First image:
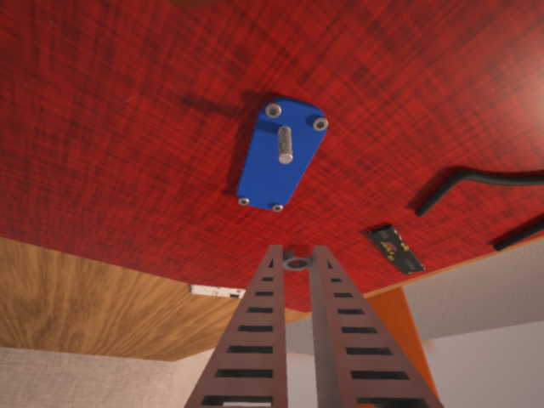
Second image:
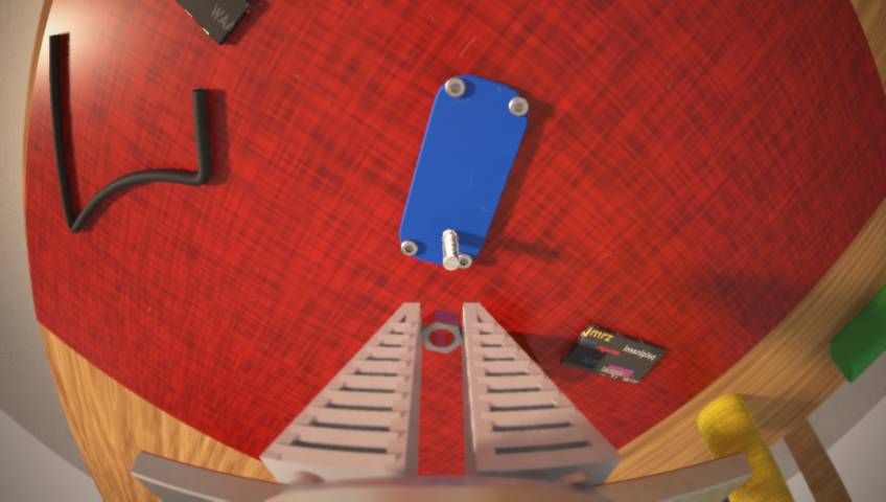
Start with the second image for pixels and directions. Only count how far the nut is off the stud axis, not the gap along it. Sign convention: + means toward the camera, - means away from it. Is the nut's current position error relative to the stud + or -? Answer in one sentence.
The error is +.
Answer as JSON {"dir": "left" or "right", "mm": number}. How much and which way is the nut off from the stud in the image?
{"dir": "left", "mm": 2.9}
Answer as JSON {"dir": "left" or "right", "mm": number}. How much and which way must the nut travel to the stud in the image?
{"dir": "right", "mm": 2.9}
